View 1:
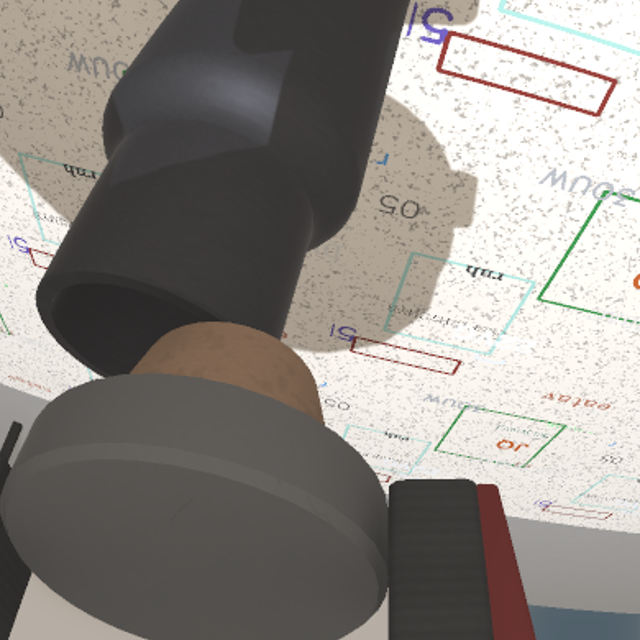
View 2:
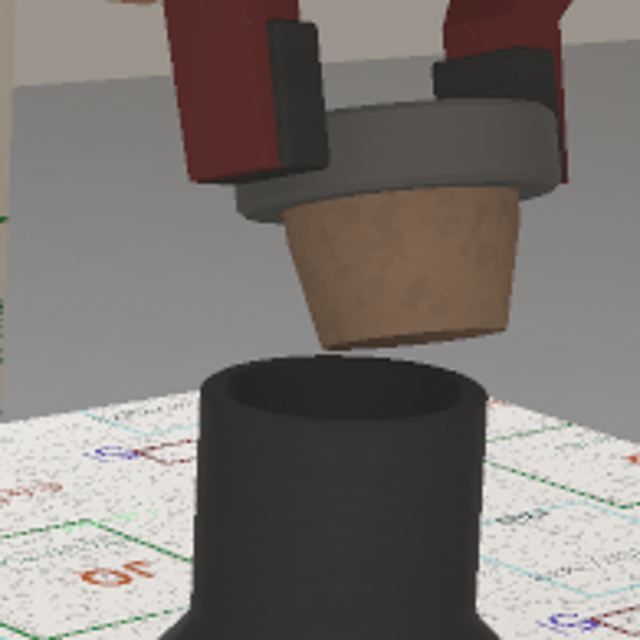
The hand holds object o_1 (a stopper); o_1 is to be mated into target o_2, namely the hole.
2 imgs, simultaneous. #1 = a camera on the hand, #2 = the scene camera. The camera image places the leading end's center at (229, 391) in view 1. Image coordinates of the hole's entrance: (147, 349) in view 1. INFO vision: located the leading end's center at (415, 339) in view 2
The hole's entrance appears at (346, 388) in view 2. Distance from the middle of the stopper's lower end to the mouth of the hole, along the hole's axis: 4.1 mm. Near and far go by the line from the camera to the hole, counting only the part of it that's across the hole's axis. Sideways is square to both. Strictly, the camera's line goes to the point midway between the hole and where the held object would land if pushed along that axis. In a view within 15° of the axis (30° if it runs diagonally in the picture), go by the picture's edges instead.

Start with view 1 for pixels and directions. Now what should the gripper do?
Tilt the stopper's back end 20° away from the camera, pivoting on its leading end. Move the stopper 12.5 mm left and 5.6 mm away from the camera. Then guide it straight in.
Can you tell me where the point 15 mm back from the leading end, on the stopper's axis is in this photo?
(208, 479)
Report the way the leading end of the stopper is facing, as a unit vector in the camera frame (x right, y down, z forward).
[0.00, -0.51, 0.86]
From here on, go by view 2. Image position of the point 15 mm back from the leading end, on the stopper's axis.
(404, 226)
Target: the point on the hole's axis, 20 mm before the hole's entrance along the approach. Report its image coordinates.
(353, 236)
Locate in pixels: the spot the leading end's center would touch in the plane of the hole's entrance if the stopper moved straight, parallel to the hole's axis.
(413, 369)
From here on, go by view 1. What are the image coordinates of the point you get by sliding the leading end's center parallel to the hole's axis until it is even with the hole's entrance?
(237, 365)
